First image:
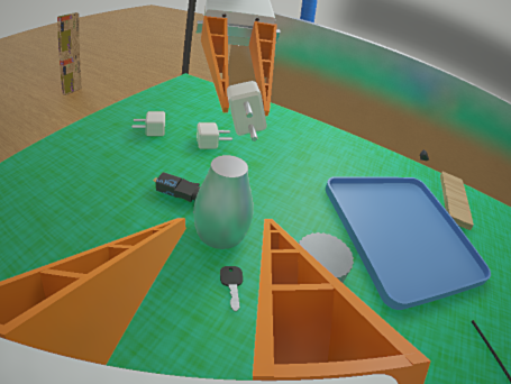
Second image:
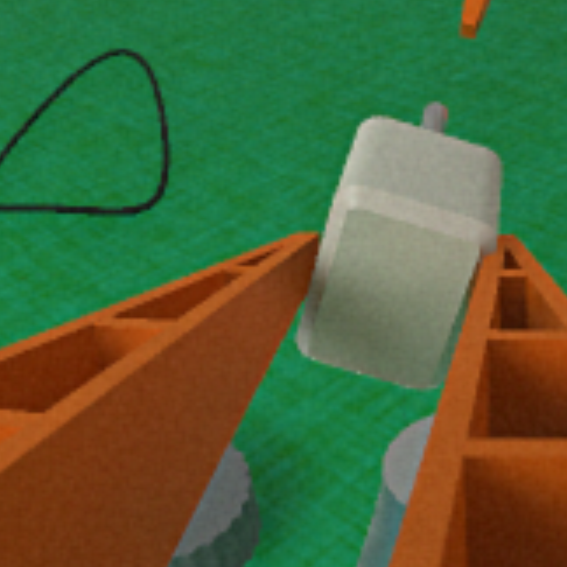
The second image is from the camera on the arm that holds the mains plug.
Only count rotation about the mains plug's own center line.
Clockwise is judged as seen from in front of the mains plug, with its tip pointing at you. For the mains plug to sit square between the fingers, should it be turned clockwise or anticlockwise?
clockwise
